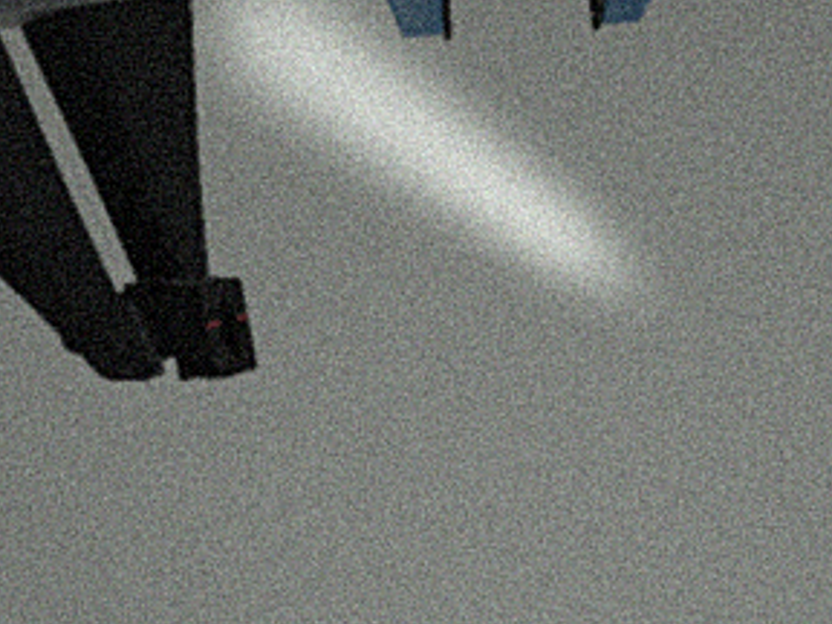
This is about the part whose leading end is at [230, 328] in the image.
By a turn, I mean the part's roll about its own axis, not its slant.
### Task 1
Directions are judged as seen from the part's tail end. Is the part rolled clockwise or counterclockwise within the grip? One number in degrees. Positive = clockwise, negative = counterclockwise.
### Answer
-10.5

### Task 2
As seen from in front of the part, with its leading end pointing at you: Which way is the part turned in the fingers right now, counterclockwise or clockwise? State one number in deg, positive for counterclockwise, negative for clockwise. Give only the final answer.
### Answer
-10.5
